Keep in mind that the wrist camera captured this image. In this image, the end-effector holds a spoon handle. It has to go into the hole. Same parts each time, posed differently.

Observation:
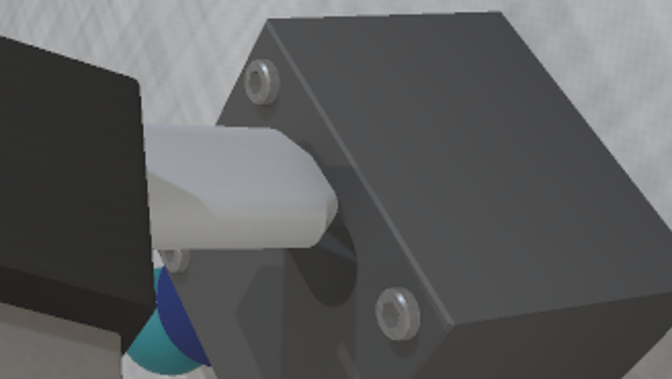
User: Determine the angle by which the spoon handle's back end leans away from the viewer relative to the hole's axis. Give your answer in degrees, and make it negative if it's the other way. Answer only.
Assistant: -6

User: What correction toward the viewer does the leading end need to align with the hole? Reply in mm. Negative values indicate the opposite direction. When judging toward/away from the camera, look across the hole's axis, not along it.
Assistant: -3

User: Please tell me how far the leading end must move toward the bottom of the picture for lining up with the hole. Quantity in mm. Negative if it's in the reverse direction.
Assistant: 5

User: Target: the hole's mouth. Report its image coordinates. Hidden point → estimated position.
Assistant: (310, 229)

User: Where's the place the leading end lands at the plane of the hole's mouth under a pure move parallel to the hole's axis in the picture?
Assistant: (322, 186)

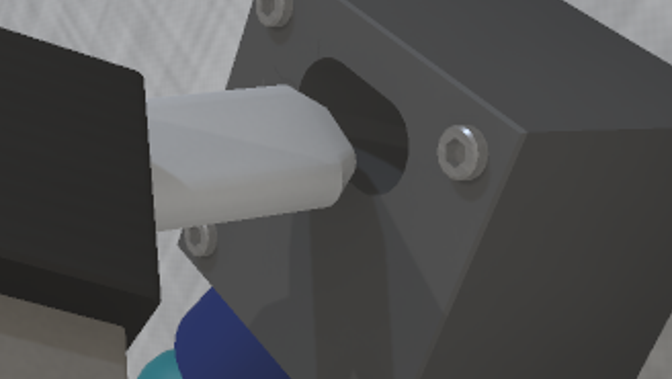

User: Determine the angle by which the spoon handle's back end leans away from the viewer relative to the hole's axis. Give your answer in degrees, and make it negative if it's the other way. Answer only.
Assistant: 3

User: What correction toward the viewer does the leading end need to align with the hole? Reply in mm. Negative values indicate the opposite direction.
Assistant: 2

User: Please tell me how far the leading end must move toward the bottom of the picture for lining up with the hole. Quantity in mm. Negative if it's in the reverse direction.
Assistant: -2

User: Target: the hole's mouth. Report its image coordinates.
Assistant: (349, 125)

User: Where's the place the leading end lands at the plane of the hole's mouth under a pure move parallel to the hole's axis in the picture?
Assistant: (340, 141)

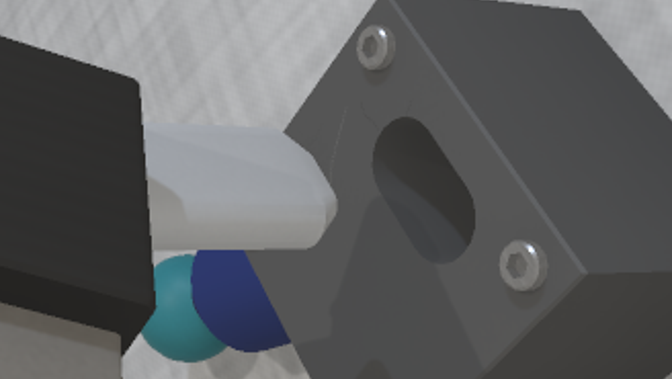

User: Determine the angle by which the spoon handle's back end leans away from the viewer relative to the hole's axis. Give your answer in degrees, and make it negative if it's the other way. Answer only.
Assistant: 0

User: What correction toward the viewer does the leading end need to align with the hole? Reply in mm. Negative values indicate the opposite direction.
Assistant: 0

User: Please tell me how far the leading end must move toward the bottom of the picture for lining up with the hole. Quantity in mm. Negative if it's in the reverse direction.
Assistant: 0

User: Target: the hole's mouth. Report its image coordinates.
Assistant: (421, 189)

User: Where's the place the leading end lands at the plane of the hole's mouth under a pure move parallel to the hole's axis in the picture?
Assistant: (421, 189)

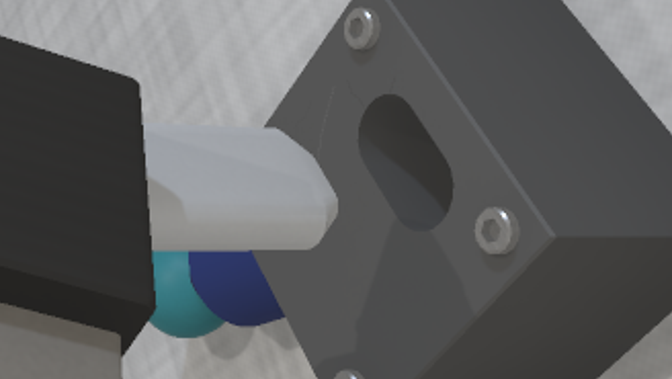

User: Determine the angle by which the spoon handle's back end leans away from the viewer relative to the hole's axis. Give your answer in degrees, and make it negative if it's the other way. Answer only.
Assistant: 0

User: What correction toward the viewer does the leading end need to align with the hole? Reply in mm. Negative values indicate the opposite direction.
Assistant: -8

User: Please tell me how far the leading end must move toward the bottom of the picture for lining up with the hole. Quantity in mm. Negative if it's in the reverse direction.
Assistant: -4

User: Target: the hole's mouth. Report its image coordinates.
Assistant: (403, 161)

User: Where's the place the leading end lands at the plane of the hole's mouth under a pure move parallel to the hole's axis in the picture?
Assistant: (451, 191)

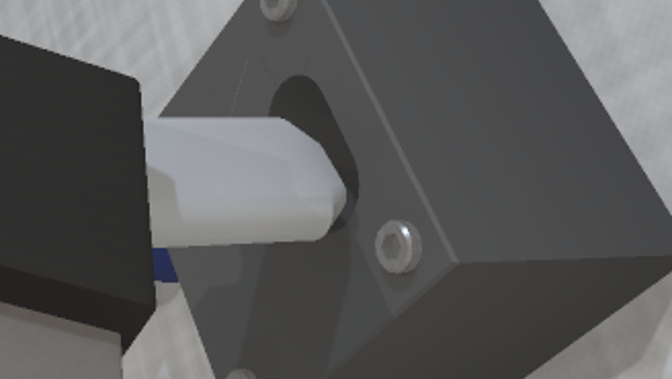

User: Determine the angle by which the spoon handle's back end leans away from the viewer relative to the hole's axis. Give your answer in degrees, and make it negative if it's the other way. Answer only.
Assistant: 2

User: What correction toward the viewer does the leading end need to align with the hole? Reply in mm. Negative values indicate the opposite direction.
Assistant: -3

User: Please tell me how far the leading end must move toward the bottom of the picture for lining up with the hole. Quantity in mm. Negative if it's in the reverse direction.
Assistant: -3

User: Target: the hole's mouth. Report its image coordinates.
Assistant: (311, 152)

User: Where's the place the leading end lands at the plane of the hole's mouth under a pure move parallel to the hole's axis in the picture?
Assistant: (325, 177)

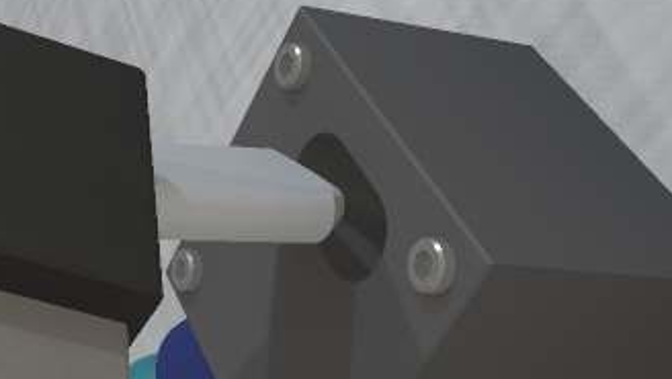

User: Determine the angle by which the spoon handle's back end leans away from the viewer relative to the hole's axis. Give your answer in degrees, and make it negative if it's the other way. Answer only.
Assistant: -4

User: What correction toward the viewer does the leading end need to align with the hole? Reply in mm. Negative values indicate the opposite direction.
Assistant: 3

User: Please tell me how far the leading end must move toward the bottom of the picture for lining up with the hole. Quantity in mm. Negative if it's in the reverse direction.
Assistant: 1

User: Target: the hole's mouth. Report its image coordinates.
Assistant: (337, 205)

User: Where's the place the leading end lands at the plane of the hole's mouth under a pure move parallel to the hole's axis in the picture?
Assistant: (322, 196)
